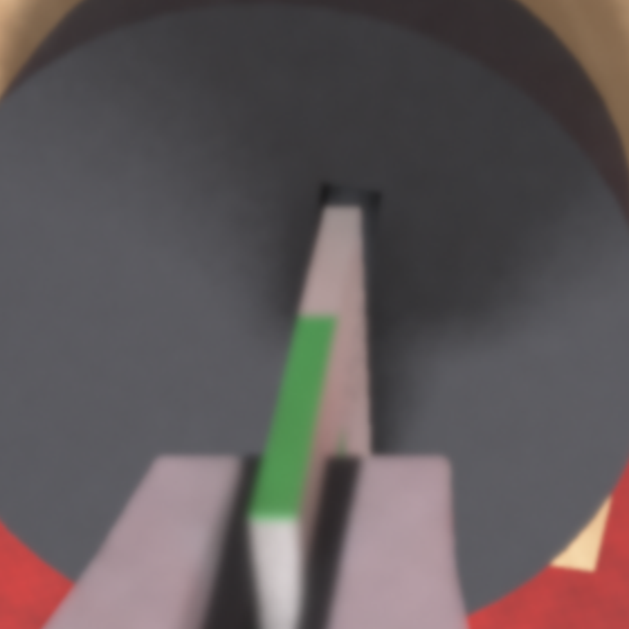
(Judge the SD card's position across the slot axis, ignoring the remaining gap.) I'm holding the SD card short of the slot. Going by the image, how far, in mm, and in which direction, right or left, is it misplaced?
2 mm, right
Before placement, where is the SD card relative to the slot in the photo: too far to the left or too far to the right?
It's too far to the right.
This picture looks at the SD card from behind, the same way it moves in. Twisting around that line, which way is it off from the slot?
Counterclockwise.
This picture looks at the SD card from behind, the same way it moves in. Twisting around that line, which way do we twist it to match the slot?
Clockwise.
